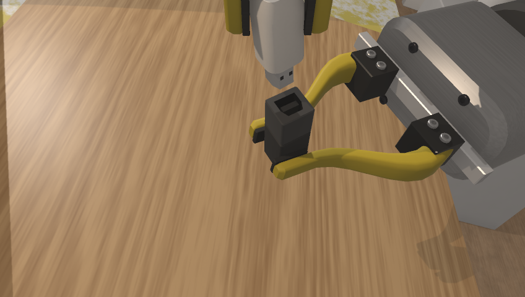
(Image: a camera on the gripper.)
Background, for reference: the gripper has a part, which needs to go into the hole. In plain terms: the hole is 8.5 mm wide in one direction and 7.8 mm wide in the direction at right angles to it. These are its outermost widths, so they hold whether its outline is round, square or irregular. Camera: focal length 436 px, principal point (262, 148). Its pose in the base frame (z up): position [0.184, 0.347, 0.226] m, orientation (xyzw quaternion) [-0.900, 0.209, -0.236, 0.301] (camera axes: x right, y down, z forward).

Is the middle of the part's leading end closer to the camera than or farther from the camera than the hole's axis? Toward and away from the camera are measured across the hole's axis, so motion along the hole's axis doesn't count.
farther
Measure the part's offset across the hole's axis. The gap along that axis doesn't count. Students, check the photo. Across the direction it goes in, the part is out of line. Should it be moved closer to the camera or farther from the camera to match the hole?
Closer
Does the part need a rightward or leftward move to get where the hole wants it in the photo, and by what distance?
Rightward, 3.8 mm
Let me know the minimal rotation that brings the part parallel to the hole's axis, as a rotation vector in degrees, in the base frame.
[0, 5, 0]
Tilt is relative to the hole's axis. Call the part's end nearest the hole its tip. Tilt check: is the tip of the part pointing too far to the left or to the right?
right
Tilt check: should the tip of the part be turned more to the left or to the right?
left
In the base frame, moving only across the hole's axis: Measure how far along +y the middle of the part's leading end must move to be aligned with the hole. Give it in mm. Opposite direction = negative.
-6.8
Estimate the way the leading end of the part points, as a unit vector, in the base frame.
[0.43, -0.01, -0.90]
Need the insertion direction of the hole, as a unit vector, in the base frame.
[0.34, 0.00, -0.94]
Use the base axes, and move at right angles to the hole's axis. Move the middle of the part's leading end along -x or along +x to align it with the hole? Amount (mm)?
-x, 0.3 mm
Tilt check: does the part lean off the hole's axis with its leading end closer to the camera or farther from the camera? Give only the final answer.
farther
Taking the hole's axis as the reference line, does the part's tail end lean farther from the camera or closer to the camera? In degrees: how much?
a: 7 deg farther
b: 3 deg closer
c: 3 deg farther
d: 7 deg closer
b
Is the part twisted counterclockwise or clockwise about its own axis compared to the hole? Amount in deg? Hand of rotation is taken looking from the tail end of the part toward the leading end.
counterclockwise, 2 deg
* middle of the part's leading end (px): (280, 79)
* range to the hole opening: 15.4 cm
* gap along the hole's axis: 6.7 mm
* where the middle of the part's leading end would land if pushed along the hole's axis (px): (280, 91)
